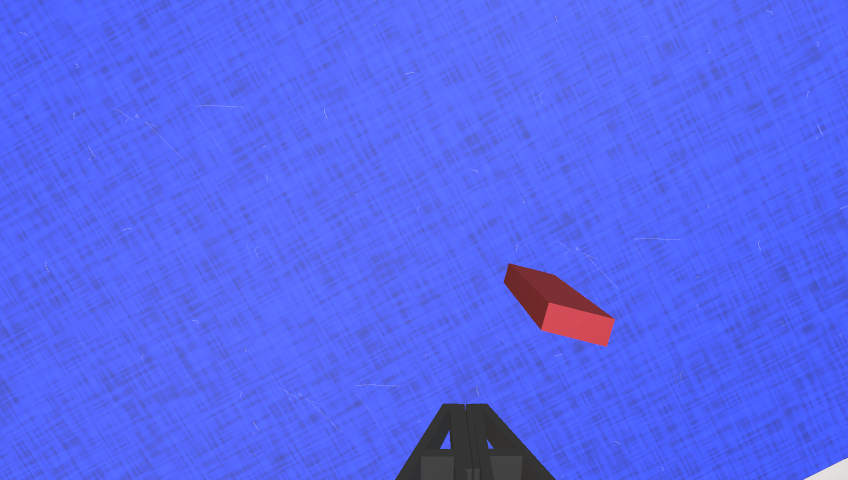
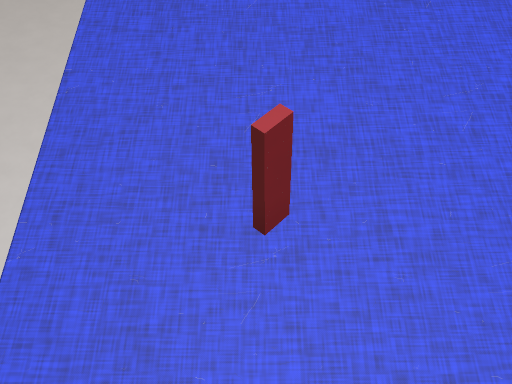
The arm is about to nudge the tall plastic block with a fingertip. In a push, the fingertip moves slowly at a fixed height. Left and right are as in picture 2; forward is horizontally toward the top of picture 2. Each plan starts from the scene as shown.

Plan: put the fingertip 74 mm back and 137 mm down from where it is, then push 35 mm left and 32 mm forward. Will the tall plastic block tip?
Yes.

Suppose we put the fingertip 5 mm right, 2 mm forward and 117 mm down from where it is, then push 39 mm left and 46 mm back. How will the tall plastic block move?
It starts to tip over.
